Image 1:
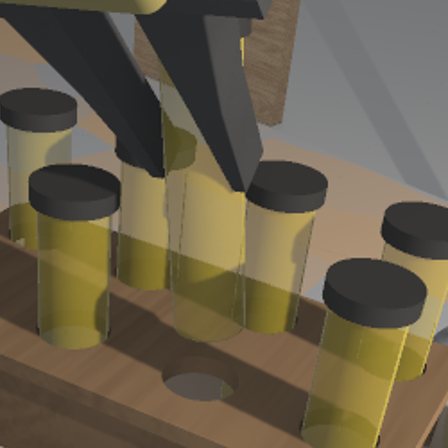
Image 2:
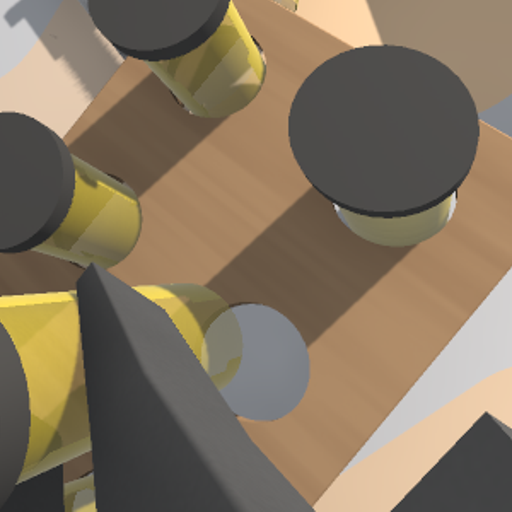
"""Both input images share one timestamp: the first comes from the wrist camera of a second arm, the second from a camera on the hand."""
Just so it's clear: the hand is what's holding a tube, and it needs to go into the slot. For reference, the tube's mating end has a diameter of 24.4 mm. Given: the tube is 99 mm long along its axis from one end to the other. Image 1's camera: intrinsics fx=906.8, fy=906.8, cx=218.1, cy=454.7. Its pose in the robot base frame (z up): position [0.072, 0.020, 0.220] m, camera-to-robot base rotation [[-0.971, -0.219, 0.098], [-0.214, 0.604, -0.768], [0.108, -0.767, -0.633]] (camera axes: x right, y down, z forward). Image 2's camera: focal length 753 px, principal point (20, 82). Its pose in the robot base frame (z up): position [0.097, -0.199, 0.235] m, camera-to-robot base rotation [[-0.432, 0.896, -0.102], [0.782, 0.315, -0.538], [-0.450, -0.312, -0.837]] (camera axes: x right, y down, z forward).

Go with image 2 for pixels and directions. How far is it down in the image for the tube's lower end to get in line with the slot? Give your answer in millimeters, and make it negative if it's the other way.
5
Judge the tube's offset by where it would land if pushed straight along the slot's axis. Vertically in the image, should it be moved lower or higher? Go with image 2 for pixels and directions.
Lower
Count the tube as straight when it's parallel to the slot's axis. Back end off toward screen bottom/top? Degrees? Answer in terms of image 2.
Toward screen bottom, 6.2°
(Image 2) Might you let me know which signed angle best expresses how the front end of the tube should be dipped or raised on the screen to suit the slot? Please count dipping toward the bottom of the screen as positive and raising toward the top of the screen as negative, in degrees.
+6.2°
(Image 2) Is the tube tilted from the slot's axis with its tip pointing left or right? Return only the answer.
right
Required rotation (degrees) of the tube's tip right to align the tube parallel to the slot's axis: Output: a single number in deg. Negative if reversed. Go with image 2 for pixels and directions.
-5.7
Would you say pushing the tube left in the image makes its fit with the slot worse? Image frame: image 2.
Yes
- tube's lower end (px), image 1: (209, 326)
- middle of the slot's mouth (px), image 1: (200, 378)
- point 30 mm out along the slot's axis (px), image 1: (209, 301)
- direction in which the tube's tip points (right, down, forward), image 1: [0.02, 0.81, 0.58]
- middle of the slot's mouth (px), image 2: (249, 360)
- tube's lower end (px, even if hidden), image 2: (190, 338)
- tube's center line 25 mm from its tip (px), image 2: (145, 349)
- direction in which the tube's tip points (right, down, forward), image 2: [0.53, 0.19, 0.82]
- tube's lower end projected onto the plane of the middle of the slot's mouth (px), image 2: (205, 340)
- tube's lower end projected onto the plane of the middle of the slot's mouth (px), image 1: (205, 360)
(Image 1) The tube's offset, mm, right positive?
1 mm
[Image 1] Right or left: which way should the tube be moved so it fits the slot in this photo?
left
